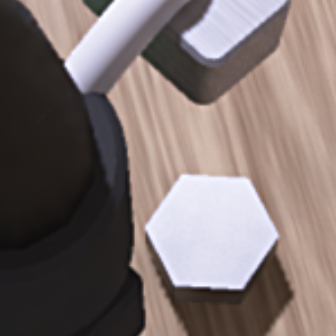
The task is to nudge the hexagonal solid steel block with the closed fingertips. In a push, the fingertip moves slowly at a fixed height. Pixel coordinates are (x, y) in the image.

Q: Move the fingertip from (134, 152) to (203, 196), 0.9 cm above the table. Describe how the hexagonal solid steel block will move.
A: It slides, and turns clockwise by about 15° (seen from above).

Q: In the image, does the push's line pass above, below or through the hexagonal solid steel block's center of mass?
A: Above it

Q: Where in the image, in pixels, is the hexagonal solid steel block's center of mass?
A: (211, 240)
